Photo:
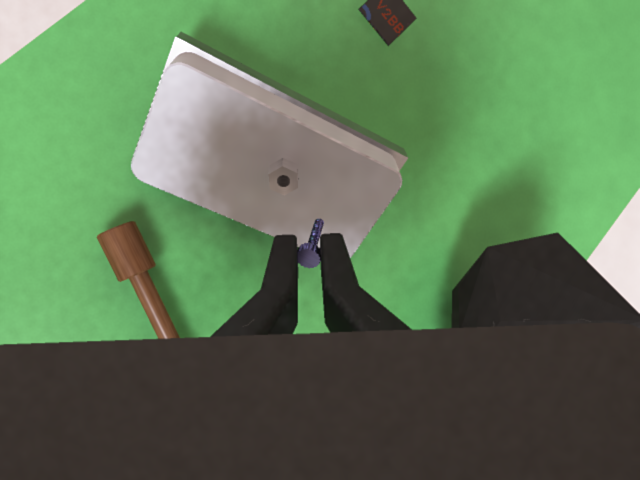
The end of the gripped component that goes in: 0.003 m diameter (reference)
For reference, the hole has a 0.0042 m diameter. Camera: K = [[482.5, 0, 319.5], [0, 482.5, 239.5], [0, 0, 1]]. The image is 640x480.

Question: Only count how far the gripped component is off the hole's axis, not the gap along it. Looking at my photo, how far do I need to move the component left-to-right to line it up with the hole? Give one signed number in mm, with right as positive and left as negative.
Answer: -11 mm
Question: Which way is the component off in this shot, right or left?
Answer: It's off to the right.
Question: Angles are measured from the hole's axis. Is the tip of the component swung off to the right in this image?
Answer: Yes.
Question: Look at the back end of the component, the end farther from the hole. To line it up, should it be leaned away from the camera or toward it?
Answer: Toward it
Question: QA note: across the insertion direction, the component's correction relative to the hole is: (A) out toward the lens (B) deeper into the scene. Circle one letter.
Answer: A
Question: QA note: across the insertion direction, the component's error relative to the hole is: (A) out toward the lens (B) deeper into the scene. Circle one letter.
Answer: B
